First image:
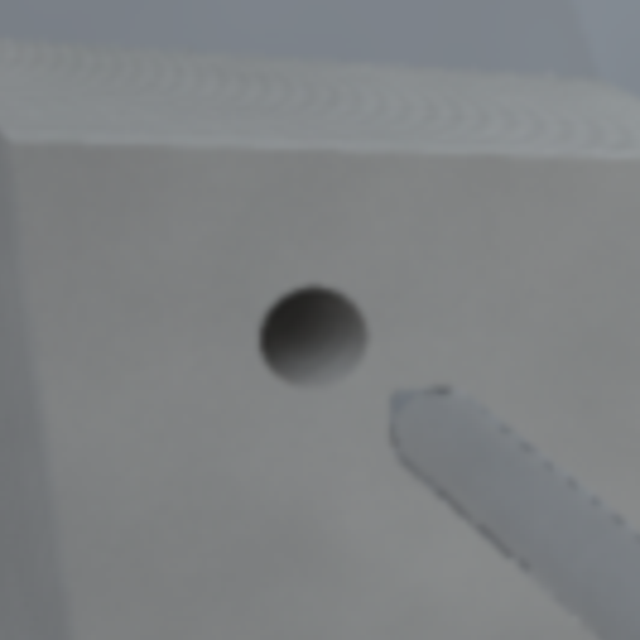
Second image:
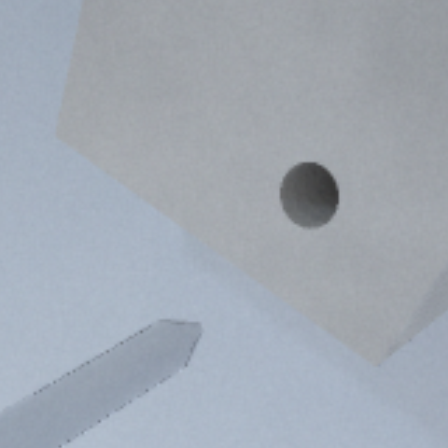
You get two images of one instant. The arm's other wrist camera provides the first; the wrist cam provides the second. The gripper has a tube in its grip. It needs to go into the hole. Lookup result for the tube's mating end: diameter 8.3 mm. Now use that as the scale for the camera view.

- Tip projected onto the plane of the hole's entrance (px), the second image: (320, 252)
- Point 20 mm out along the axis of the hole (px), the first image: (395, 406)
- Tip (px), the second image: (197, 328)
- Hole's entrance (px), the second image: (308, 196)
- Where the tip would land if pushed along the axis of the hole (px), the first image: (245, 271)
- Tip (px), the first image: (400, 401)
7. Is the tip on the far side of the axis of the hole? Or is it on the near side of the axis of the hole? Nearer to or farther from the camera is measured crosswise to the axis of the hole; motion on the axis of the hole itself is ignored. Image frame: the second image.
Far side
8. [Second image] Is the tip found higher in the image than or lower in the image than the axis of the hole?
Lower
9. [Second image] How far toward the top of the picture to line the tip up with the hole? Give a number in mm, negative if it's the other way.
10
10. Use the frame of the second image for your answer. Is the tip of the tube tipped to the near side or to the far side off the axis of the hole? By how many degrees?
0 degrees
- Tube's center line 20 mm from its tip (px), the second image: (113, 379)
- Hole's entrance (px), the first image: (314, 338)
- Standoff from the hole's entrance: 37 mm
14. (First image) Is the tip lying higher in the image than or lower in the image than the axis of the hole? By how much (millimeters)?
9 mm higher
